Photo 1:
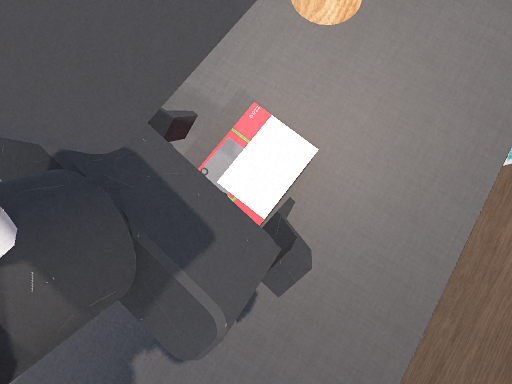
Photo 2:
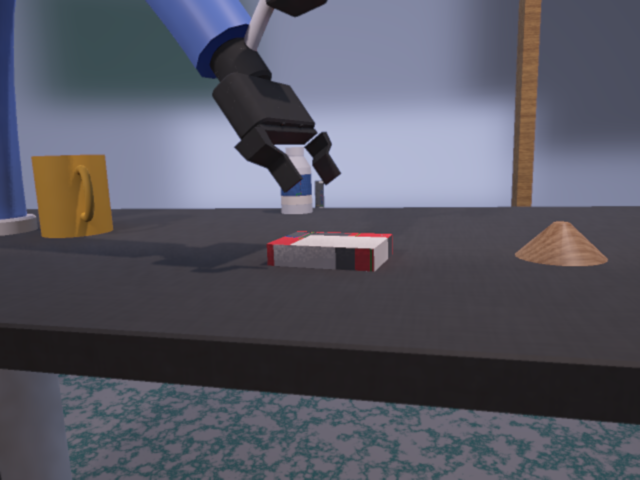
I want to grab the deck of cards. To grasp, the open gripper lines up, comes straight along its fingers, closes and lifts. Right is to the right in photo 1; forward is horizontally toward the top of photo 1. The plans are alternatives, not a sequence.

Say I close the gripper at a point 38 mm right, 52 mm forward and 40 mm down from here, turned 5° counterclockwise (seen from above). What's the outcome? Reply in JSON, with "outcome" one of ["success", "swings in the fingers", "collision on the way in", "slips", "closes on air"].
{"outcome": "closes on air"}

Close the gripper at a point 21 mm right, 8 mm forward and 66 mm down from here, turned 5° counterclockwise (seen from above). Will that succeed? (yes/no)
no

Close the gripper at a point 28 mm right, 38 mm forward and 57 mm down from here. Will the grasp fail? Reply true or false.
false
